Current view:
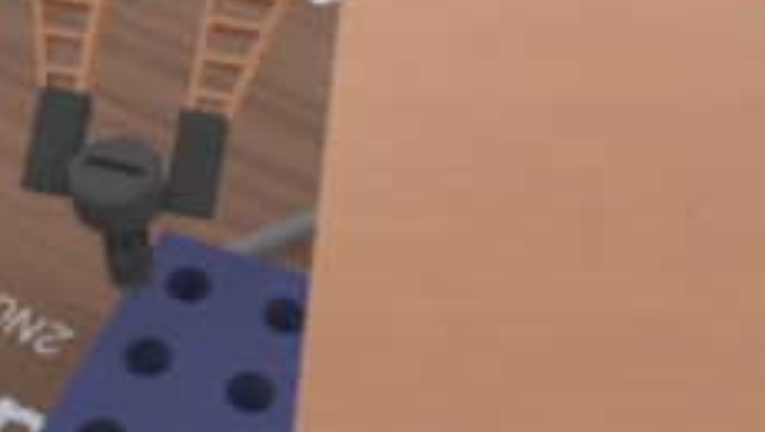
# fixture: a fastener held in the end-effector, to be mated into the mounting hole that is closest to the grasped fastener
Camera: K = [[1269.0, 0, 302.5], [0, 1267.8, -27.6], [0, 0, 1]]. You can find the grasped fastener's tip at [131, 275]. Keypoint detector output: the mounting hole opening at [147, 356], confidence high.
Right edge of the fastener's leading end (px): [154, 274]
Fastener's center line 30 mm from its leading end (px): [116, 176]
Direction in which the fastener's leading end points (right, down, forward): [0.02, 0.81, 0.59]
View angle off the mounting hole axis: 42°
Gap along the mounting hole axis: 24.0 mm
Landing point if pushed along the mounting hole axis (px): [125, 353]
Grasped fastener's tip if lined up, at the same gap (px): [154, 279]
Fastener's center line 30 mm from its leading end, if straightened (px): [139, 167]
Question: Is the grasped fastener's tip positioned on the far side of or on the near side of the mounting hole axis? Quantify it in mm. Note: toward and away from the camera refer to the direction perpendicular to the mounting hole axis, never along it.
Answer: Far side, 0.8 mm
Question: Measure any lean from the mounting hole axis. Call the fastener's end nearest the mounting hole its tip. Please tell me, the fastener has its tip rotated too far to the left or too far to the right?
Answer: Too far to the right.
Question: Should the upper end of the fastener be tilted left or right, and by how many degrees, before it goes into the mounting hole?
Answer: Right, 9 degrees
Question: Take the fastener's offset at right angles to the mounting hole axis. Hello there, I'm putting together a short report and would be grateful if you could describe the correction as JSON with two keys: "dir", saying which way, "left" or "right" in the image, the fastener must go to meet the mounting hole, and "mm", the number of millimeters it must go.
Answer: {"dir": "right", "mm": 5.0}
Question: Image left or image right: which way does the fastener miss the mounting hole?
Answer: Image left
